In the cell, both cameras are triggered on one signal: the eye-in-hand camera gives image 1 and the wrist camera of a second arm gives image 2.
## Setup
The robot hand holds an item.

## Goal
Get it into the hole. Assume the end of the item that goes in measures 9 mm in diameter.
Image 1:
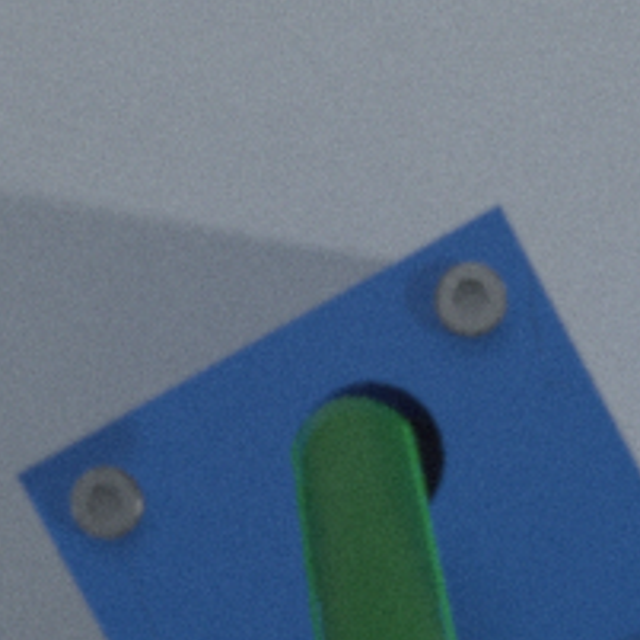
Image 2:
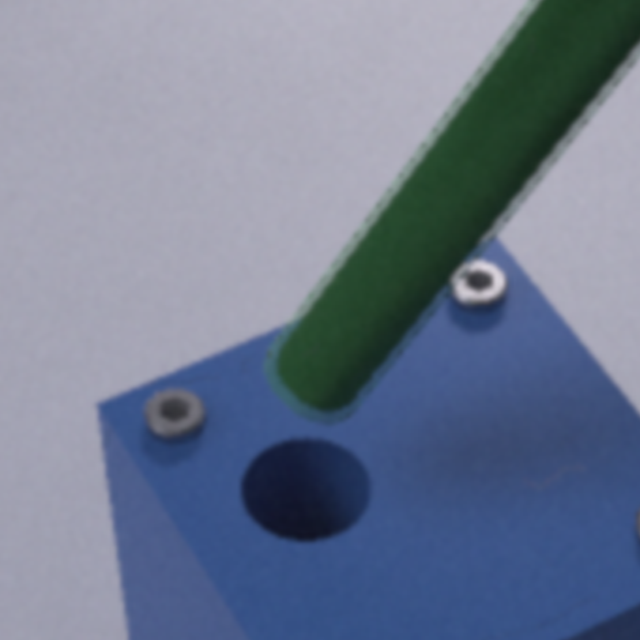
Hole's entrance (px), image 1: (369, 458)
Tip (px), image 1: (352, 448)
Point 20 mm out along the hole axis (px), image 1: (348, 443)
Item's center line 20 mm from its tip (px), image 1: (377, 594)
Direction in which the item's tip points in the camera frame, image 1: [-0.12, -0.59, 0.80]
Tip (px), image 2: (306, 388)
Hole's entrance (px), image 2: (306, 488)
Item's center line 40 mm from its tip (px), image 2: (588, 24)
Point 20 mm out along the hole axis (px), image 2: (305, 341)
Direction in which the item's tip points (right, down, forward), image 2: [-0.52, 0.57, 0.64]
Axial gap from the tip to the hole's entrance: 14 mm
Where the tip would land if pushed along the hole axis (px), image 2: (306, 490)
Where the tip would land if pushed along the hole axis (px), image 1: (367, 458)
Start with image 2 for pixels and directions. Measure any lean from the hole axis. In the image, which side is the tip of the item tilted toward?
Left
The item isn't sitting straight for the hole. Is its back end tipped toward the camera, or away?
Away
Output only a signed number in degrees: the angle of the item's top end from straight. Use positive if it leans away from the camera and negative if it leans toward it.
10
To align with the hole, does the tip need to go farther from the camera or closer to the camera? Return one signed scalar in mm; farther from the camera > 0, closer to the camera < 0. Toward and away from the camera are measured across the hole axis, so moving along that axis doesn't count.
0
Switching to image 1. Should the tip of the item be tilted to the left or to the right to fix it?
The tip should be tilted to the right.
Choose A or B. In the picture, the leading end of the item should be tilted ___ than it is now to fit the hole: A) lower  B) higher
A
